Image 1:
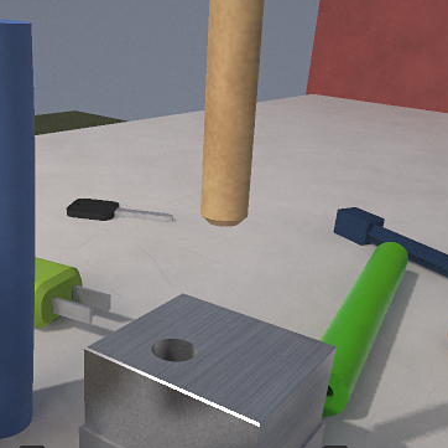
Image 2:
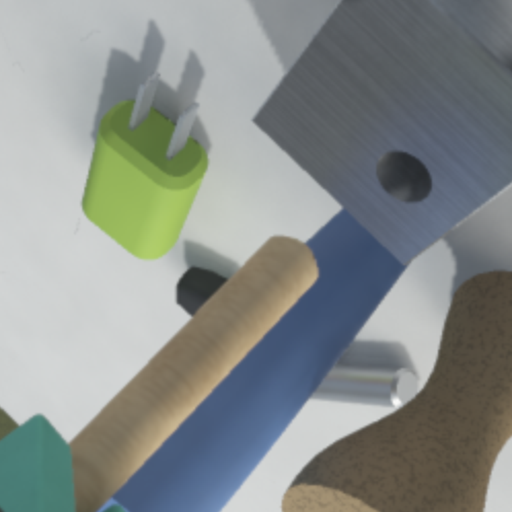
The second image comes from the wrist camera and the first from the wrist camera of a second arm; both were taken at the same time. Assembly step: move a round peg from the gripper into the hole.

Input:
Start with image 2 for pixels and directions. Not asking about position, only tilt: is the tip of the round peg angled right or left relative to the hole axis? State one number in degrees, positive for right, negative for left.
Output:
1
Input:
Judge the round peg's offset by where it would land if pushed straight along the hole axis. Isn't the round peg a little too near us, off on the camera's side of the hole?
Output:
Yes
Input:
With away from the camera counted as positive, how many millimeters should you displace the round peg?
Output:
7.2 mm
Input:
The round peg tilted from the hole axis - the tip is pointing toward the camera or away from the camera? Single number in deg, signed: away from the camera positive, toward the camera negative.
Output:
-3
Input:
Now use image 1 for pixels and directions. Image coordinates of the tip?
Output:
[223, 222]
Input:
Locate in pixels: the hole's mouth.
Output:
[174, 349]
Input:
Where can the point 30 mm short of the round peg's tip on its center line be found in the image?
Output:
[233, 64]
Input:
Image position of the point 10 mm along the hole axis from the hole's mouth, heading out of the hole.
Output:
[176, 310]
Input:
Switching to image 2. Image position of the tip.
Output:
[297, 253]
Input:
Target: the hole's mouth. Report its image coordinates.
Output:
[403, 177]
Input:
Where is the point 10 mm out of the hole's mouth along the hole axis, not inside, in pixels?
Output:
[371, 212]
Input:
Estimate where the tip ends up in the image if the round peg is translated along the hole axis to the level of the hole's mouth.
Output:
[406, 136]
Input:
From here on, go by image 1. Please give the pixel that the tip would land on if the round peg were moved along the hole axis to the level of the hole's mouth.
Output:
[210, 352]
